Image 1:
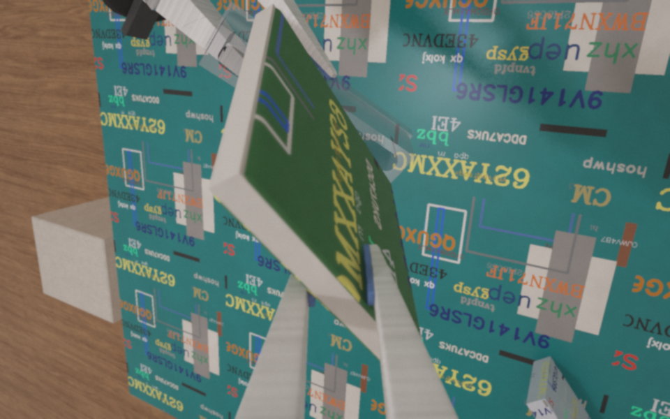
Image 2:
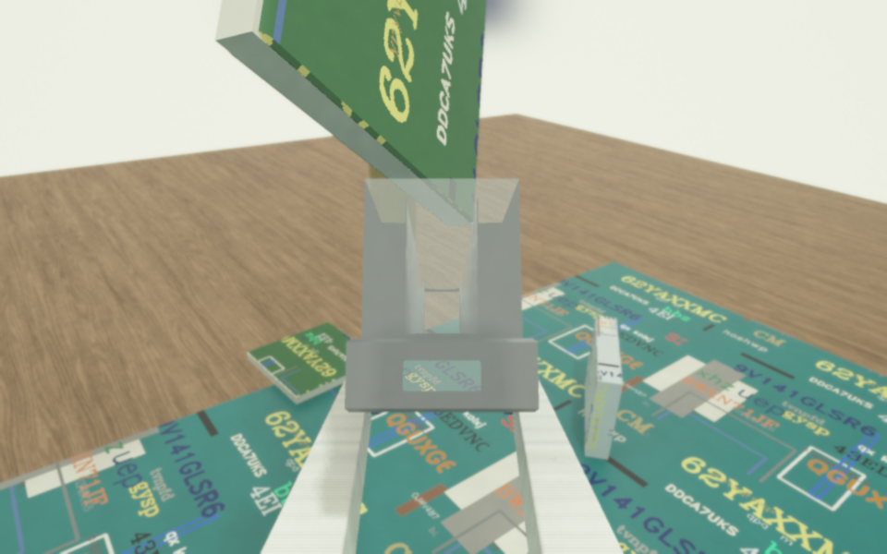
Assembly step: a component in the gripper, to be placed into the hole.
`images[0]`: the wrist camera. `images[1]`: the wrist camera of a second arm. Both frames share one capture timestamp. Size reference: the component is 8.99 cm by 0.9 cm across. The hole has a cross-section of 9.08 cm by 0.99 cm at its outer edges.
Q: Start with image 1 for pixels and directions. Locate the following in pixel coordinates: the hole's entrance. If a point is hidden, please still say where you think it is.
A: (314, 114)
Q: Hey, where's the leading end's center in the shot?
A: (333, 114)
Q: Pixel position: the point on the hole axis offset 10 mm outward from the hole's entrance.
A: (314, 124)
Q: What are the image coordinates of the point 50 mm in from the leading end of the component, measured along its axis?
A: (338, 201)
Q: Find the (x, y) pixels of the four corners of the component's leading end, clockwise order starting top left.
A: (256, 18), (275, 5), (391, 186), (376, 193)
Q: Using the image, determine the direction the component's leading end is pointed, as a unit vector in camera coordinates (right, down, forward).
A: [-0.03, -0.67, 0.74]
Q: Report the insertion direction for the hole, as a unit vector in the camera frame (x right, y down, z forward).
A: [-0.02, -0.60, 0.80]
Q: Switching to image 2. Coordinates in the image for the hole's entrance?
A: (441, 257)
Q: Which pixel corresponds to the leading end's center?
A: (383, 161)
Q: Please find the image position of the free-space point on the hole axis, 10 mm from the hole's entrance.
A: (441, 210)
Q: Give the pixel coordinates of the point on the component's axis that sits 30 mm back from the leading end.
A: (395, 36)
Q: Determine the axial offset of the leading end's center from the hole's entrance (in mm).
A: 21.0 mm
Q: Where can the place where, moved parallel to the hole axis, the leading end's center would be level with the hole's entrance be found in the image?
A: (381, 258)
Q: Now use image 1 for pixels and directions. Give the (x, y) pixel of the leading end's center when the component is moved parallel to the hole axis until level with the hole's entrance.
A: (333, 92)
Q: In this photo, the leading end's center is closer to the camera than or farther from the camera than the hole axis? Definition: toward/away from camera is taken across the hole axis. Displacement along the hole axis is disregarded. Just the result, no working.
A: Closer
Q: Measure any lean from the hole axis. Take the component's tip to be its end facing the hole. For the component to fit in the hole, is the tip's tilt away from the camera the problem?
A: No
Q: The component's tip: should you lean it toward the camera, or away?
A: away
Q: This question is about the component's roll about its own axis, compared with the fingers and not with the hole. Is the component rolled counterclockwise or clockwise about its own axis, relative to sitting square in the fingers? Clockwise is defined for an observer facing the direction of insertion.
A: Counterclockwise
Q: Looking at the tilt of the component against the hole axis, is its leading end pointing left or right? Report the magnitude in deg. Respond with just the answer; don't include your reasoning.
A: Left, 1°
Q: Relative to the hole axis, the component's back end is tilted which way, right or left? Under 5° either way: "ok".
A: ok
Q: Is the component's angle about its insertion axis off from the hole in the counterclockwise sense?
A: No.
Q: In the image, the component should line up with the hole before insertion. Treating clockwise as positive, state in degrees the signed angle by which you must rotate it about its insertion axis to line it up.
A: -24°
